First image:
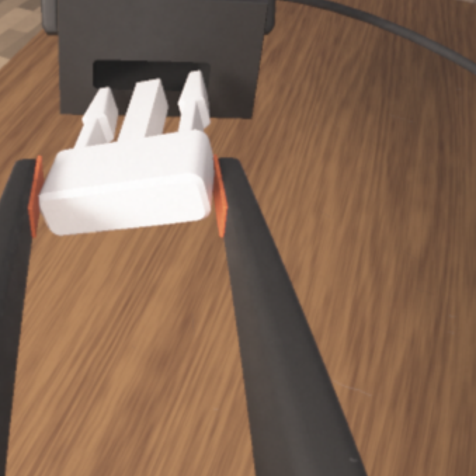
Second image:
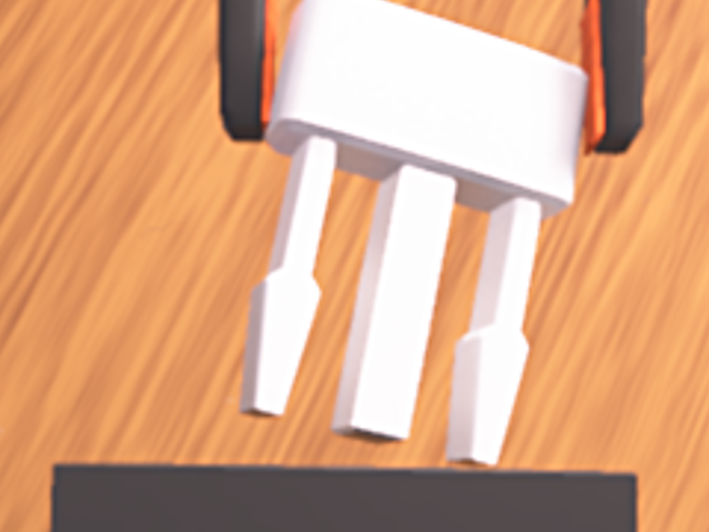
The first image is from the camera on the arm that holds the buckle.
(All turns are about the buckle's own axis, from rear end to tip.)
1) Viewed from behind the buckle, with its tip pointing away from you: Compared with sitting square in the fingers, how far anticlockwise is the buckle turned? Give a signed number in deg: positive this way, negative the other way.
+16
